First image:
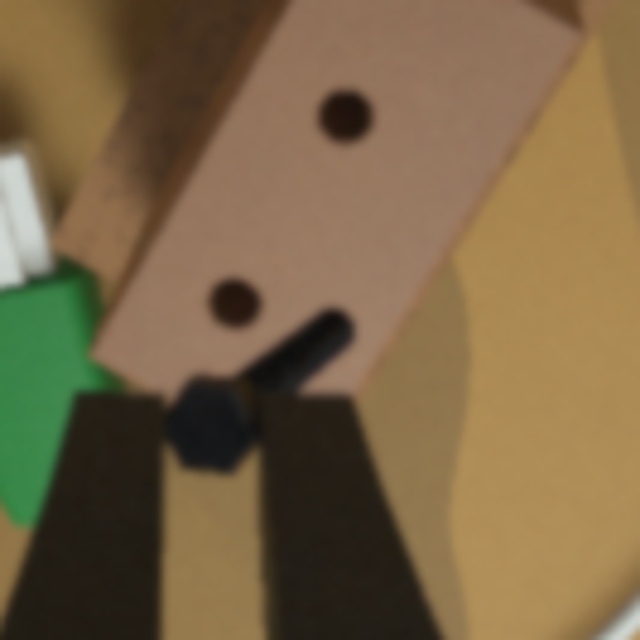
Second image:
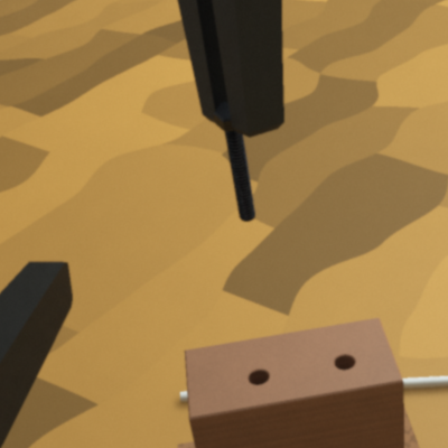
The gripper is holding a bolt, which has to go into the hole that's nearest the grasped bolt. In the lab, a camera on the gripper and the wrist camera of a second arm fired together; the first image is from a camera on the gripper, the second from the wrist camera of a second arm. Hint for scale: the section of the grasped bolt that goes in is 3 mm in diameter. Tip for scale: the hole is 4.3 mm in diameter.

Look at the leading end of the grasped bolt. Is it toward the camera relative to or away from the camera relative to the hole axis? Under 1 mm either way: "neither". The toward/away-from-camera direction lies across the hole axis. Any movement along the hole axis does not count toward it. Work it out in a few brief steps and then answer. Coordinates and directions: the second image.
The second image: tip at [247, 216], hole at [258, 376]
The first image: tip at [334, 329], hole at [345, 116]
Let g be the gap along the axis, d the offset away from the second image's camera, and s the offset to the right in the second image
s ≈ 2.3 mm
In the second image it looks 28.5 mm out along the axis: 0.73 g + 0.68 d - 0.01 s = 28.5
In the first image it looks 1.5 mm across the axis (right is positive): 0.93 d - 0.38 s = 1.5
Solving: g = 36.7 mm, d = 2.6 mm
So: Away
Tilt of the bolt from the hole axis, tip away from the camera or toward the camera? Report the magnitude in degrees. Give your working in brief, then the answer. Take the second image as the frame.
If it were straight, the bolt would be seen about 58° from end-on
It's seen about 43° from end-on
Its back end leans 58 - 43 = 15° toward the camera, so its tip points away from the camera
So: Away, 15°
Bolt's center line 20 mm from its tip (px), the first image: [235, 407]
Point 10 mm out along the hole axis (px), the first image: [339, 153]
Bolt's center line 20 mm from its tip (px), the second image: [233, 132]
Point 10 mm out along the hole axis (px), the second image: [252, 339]
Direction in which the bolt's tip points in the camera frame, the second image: [0.05, 0.65, 0.76]
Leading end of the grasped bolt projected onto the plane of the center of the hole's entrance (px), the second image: [268, 366]
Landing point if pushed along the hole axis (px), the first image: [357, 157]
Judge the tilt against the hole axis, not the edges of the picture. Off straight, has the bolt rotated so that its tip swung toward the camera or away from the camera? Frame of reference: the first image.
Away from the camera
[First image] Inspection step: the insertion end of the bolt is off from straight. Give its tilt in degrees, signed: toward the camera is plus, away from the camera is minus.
-7°
